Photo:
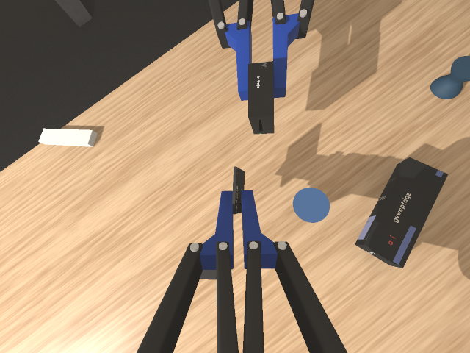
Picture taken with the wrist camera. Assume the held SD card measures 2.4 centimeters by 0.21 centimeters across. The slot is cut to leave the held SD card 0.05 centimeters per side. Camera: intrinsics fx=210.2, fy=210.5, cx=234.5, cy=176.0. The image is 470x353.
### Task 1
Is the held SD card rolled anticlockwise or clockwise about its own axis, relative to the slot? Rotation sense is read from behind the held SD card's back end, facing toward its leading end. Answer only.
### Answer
Anticlockwise

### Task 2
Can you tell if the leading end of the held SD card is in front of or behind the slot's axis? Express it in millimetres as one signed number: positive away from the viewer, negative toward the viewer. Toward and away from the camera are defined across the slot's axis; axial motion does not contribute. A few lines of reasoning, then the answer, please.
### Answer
Leading end at (239, 169), slot at (260, 126)
Gap along the axis ≈ 29.2 mm
Pushed straight in, it lands at (239, 130)
Its miss has a component of 3.5 px away from the viewer
Scale that way ≈ 0.44 px/mm
Offset = 3.5 / 0.44 = 8.0 mm
So: 8.0

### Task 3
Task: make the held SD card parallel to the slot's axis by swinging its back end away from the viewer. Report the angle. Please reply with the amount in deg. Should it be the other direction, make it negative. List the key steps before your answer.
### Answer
If it were straight, the held SD card would be seen about 82° from end-on
It's seen about 82° from end-on
Its back end leans 82 - 82 = 0°
So: 0

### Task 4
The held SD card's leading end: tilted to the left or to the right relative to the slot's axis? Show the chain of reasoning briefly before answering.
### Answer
Leading end at (239, 169)
30 mm back along its center line: (237, 210)
If it were straight, that would be at (239, 210)
The difference has a component of 1.6 px to the left
At about 1.39 px/mm, that's 1.6 / 1.39 = 1.2 mm
Its back end leans asin(1.2 / 30) = 2° that way, so its leading end points to the right
So: Right

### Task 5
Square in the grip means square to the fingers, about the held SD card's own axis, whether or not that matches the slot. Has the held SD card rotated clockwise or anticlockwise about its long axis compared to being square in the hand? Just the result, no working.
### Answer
Anticlockwise

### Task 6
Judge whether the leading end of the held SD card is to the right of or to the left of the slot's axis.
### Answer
Left

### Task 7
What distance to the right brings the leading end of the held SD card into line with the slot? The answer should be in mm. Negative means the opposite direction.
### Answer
14.7
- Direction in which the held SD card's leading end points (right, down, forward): [0.04, -0.99, 0.10]
